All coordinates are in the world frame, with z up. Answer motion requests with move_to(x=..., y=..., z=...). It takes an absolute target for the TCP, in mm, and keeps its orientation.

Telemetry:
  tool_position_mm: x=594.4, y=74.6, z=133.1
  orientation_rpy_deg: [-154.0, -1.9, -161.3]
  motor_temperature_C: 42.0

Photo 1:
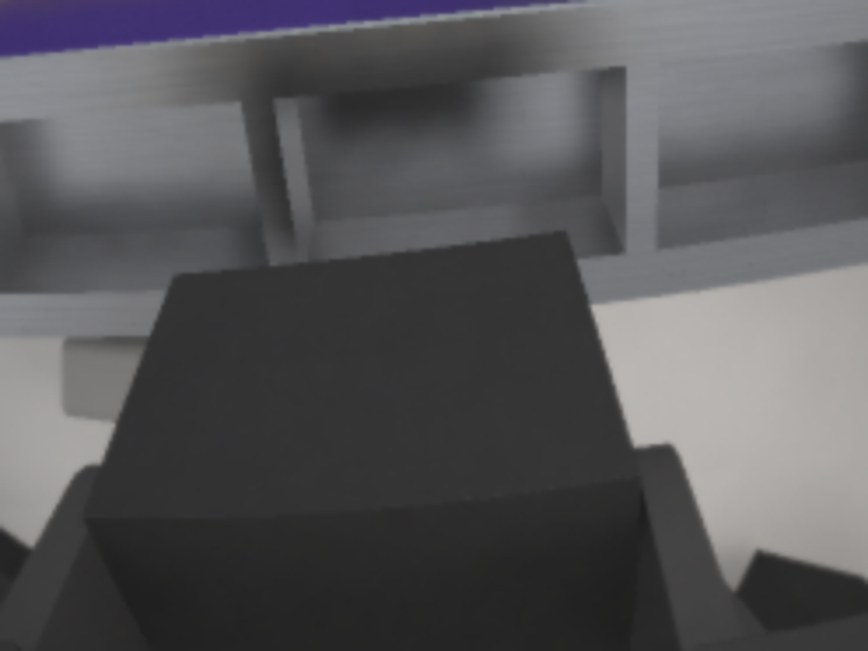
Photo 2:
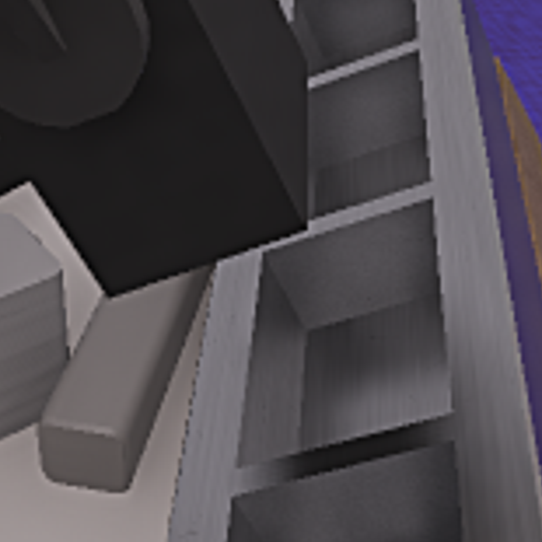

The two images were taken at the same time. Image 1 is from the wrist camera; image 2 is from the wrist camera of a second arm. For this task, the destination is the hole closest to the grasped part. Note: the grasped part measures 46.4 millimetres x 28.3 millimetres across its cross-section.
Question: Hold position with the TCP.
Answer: move_to(x=594.4, y=74.6, z=133.1)
